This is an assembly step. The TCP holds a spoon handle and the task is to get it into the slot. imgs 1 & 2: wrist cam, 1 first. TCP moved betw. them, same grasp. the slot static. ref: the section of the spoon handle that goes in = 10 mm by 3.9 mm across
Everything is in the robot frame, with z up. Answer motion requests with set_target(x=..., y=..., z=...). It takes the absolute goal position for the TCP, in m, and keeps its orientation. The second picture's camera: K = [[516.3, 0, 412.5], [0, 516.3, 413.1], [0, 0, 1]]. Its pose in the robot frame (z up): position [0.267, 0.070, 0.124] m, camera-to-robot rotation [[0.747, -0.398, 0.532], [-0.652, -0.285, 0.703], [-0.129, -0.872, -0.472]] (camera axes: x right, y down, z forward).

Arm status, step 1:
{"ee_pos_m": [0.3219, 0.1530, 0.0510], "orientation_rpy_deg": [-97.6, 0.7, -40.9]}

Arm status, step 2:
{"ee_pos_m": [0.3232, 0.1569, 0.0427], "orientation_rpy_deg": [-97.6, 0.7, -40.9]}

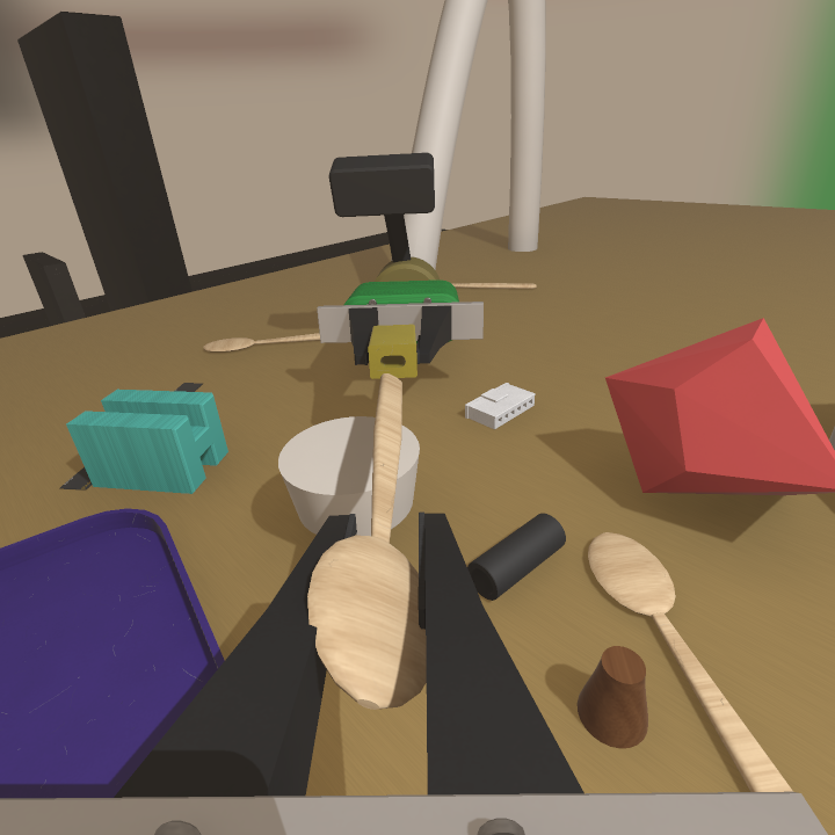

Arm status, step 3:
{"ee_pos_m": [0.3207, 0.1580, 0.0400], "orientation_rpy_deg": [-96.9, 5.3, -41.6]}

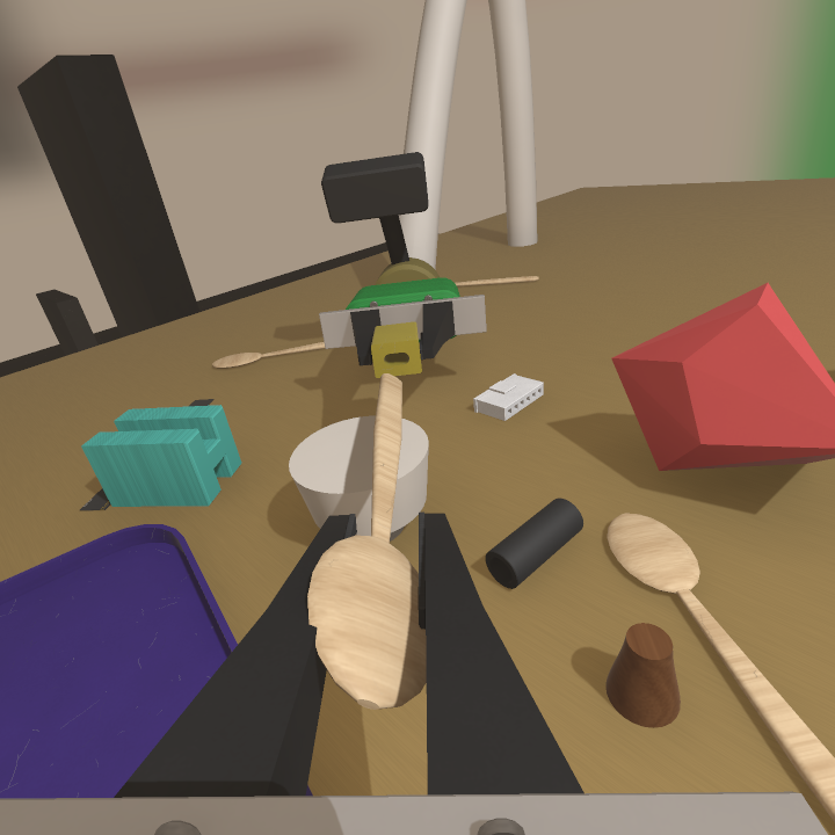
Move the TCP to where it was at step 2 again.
set_target(x=0.3232, y=0.1569, z=0.0427)
